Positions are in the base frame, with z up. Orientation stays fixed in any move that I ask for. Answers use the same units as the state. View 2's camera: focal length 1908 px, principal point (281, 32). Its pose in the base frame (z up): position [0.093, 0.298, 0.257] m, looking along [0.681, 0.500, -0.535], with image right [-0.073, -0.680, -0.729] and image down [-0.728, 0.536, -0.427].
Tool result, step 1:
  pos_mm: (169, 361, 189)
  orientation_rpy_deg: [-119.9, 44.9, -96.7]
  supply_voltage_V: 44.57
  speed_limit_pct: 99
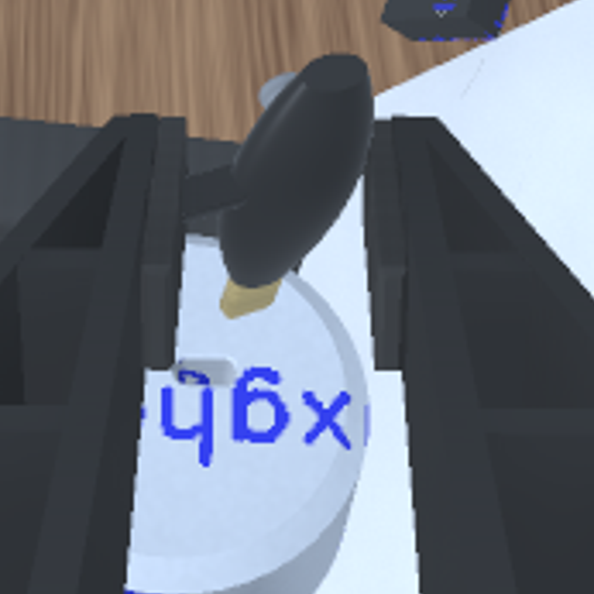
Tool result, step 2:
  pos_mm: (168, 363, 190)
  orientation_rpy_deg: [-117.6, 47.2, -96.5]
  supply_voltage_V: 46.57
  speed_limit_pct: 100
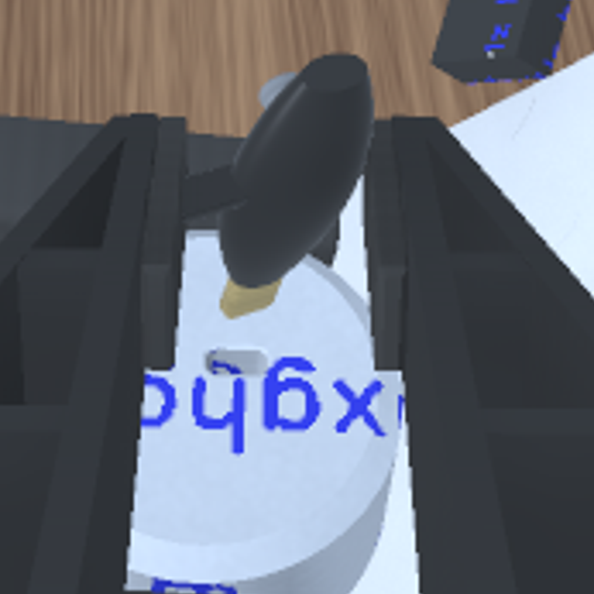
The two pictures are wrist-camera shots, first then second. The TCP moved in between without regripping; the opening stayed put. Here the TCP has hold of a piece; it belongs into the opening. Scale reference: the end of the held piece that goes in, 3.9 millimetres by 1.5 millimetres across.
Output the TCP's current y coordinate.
363 mm

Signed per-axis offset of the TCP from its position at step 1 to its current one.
(-1, 2, 1)
